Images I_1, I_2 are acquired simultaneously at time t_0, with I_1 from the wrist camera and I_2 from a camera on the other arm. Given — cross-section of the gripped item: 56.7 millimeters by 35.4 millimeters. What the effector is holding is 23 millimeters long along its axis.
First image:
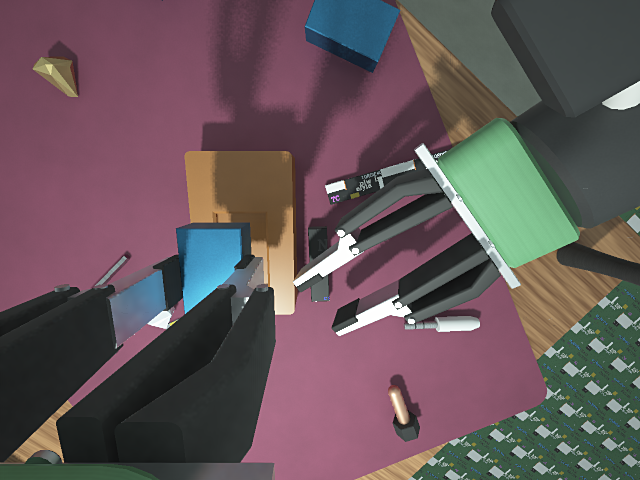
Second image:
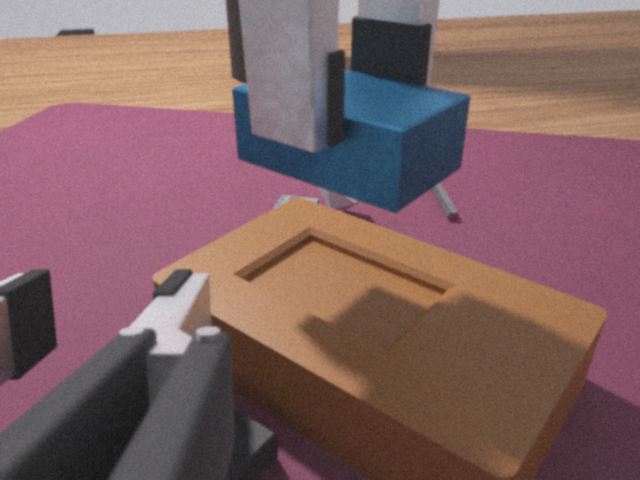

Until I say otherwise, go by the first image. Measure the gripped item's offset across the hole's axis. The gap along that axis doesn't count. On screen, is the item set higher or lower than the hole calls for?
higher
